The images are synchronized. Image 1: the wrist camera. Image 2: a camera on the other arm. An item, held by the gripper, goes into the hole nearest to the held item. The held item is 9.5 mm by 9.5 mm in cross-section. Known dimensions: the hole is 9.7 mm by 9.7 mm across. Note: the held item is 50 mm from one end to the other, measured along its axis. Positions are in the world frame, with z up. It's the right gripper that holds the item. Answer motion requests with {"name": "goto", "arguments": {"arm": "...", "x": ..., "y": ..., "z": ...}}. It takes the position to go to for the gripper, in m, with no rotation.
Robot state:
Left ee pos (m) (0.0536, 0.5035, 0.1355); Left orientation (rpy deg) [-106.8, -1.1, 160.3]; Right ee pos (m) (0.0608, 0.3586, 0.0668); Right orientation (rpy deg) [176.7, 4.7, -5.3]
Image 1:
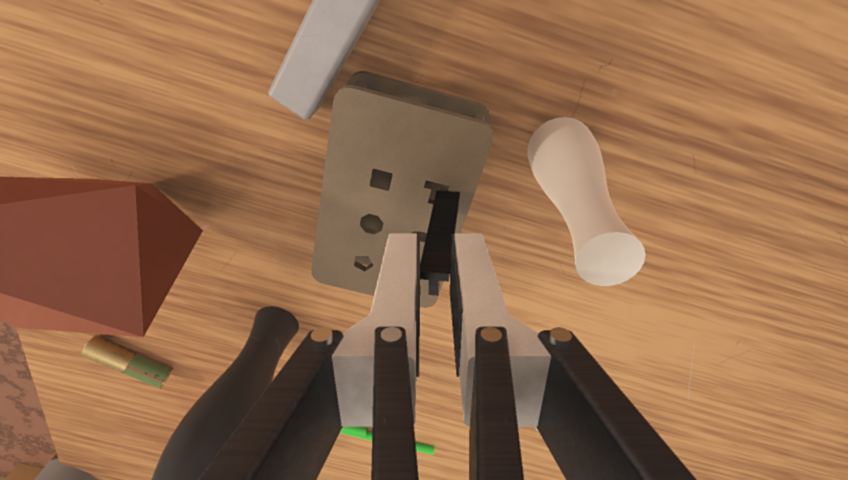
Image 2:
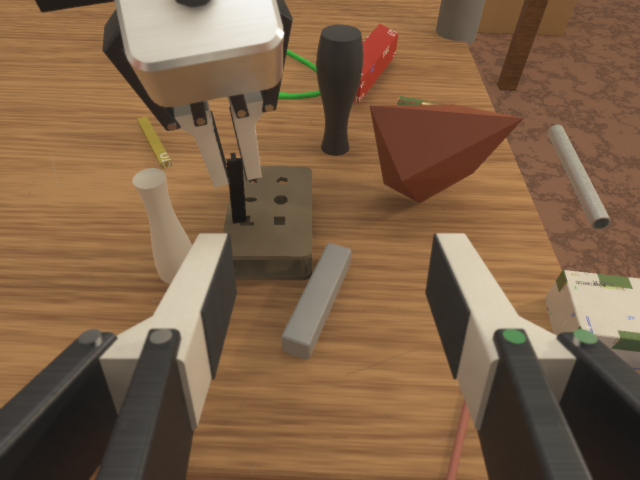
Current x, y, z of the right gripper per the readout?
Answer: (0.0608, 0.3586, 0.0668)
